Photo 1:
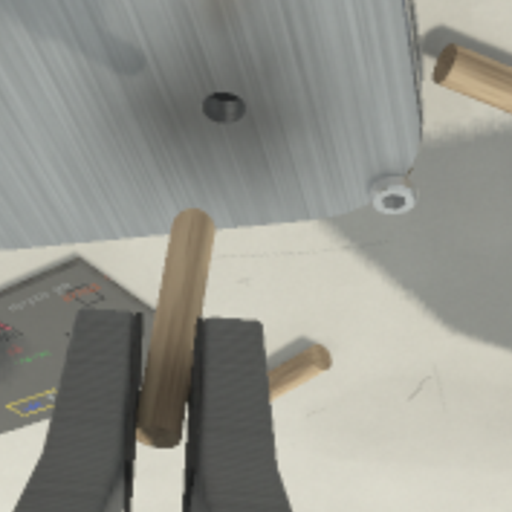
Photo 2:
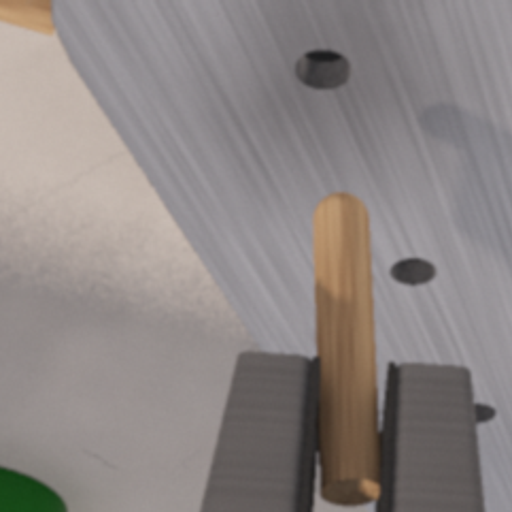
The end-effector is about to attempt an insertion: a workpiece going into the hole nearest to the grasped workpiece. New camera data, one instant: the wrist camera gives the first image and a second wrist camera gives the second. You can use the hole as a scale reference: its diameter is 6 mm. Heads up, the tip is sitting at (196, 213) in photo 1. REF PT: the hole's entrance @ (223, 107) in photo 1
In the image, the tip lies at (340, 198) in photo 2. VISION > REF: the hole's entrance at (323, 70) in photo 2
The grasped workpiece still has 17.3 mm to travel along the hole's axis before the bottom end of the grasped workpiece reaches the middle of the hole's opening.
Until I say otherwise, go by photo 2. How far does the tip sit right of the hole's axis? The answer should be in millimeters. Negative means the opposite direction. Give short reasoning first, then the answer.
Tip at (340, 198), hole at (323, 70)
Gap along the axis ≈ 17.3 mm
Pushed straight in, it lands at (344, 65)
Its miss has a component of 20.9 px right
Scale that way ≈ 9.47 px/mm
Offset = 20.9 / 9.47 = 2.2 mm
Answer: 2.2

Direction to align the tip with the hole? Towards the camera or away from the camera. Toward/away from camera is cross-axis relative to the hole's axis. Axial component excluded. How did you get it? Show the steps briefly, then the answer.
Photo 2: tip at (340, 198), hole at (323, 70)
Photo 1: tip at (196, 213), hole at (223, 107)
Let g be the gap along the axis, d the offset away from photo 2's camera, and s the offset to the right in photo 2
s ≈ 2.2 mm
In photo 2 it looks 12.2 mm out along the axis: 0.74 g + 0.68 d - 0.01 s = 12.2
In photo 1 it looks 13.4 mm out along the axis: 0.74 g - 0.67 d - 0.01 s = 13.4
Solving: g = 17.3 mm, d = -0.9 mm
Answer: Away

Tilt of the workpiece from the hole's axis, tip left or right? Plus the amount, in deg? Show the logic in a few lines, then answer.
Tip at (340, 198)
30 mm back along its center line: (350, 466)
If it were straight, that would be at (332, 465)
The difference has a component of 17.7 px right
At about 10.99 px/mm, that's 17.7 / 10.99 = 1.6 mm
Its tail end leans asin(1.6 / 30) = 3° that way, so its tip points left
Answer: Left, 3 deg

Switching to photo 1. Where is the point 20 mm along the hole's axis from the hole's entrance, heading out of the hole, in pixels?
(211, 228)

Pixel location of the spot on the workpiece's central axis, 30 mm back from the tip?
(160, 417)

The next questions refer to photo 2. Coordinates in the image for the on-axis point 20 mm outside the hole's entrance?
(317, 224)

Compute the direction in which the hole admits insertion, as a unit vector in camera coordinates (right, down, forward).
[0.02, -0.90, 0.44]

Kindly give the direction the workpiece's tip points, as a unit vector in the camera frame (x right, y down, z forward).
[-0.04, -0.90, 0.44]

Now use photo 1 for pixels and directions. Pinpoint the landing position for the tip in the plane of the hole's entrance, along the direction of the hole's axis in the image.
(207, 110)

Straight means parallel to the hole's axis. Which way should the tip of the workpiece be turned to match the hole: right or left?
Left

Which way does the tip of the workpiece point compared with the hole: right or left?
Right

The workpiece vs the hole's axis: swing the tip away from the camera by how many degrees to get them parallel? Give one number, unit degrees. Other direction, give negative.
0
